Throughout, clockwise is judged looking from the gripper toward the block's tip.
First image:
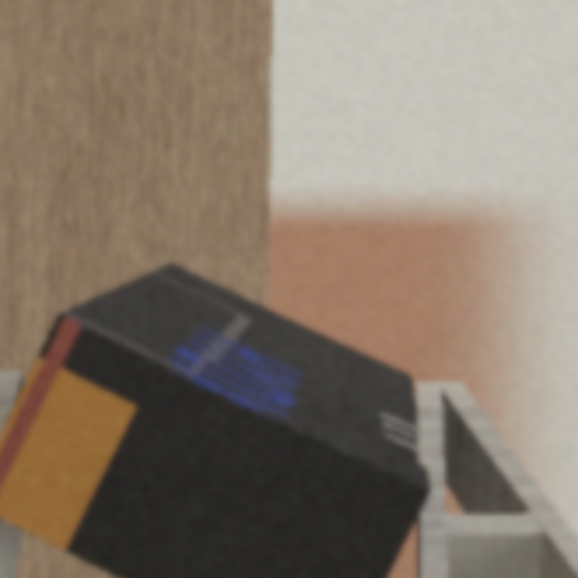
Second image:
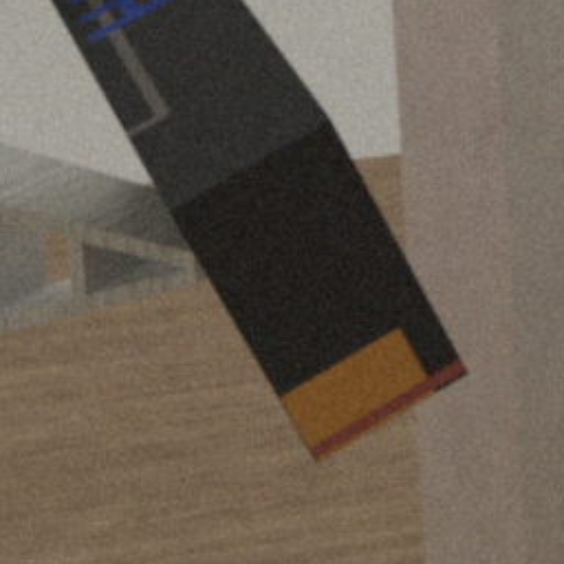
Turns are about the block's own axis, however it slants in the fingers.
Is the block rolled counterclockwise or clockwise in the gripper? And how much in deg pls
Clockwise, 25°
